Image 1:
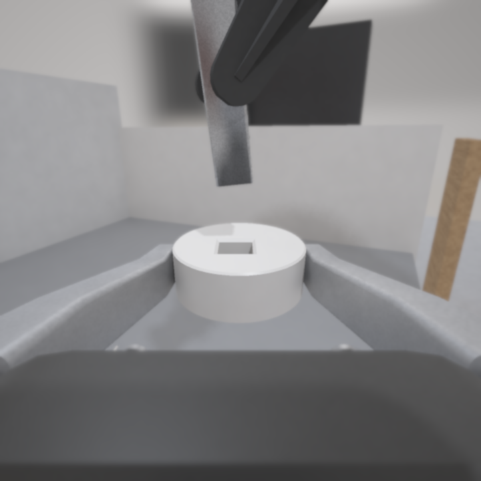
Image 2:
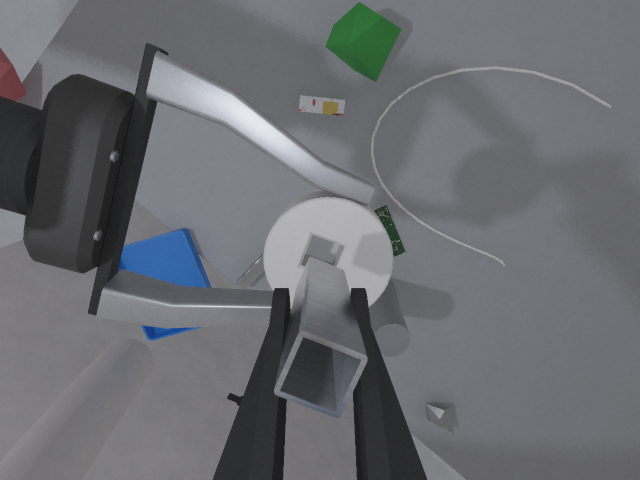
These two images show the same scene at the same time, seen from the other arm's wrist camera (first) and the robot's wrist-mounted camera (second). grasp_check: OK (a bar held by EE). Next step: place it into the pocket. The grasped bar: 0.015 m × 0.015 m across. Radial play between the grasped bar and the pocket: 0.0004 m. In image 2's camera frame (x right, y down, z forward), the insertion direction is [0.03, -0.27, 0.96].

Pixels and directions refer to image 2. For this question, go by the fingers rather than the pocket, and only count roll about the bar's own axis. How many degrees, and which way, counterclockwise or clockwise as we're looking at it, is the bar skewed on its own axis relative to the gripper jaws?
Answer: 23 degrees clockwise

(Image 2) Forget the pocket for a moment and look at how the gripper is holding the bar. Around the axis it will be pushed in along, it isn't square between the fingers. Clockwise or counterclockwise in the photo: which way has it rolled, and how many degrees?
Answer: clockwise, 23 degrees

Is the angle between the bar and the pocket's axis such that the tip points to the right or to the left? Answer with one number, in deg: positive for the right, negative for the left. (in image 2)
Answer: -1

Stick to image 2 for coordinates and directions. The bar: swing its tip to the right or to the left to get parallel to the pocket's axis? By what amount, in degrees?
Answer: right, 1 degree

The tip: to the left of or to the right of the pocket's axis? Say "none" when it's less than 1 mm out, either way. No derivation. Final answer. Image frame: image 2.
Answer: none

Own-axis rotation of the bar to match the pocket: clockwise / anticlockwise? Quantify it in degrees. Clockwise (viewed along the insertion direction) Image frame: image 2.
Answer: anticlockwise, 2 degrees

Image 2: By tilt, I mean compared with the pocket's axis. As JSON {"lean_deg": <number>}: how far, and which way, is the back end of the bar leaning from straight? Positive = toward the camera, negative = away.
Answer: {"lean_deg": 6}

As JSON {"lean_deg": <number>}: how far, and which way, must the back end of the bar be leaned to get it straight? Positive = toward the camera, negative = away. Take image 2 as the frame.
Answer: {"lean_deg": -6}
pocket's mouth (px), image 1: (235, 245)
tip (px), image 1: (235, 181)
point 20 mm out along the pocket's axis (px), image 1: (235, 203)
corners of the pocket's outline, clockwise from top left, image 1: (219, 239), (252, 239), (253, 253), (216, 253)
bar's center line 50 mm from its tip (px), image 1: (219, 42)
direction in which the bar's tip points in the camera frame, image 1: [0.11, 0.92, 0.38]
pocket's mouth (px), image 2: (322, 256)
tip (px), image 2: (320, 280)
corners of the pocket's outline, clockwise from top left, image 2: (312, 235), (344, 247), (332, 277), (300, 265)
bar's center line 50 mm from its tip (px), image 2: (320, 334)
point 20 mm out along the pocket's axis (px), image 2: (321, 271)
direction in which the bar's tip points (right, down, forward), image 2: [0.00, -0.17, 0.99]
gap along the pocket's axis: 0.0294 m
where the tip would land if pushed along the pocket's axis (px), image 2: (322, 256)
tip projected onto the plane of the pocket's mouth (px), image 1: (235, 246)

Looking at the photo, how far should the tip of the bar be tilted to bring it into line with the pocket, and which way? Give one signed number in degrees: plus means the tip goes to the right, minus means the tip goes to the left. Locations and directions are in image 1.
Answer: -6°

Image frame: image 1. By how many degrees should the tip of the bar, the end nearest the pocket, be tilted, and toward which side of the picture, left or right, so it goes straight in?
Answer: 6° to the left
